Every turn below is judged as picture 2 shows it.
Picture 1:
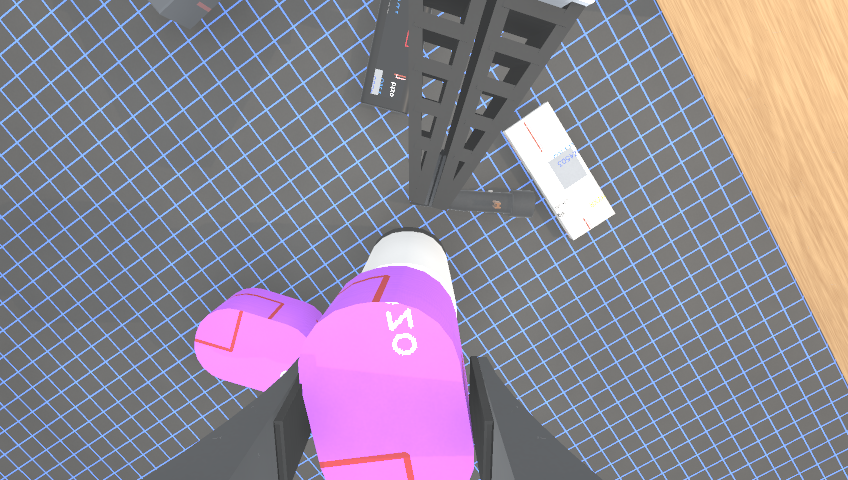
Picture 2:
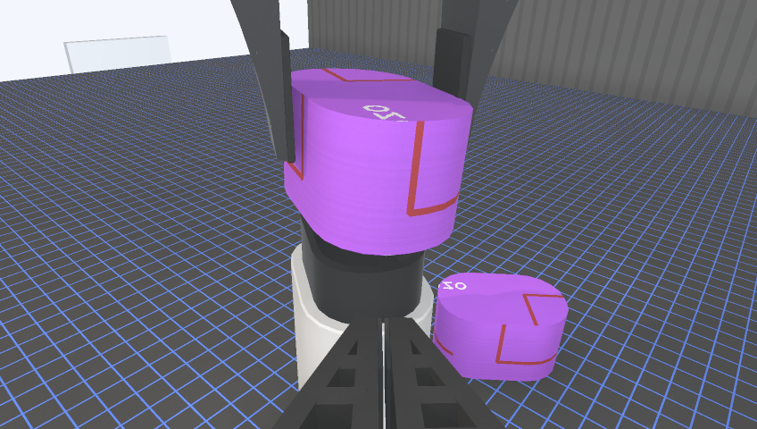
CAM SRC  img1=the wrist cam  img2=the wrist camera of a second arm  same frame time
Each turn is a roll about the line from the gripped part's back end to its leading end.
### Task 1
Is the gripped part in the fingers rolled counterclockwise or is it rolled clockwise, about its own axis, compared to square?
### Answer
counterclockwise
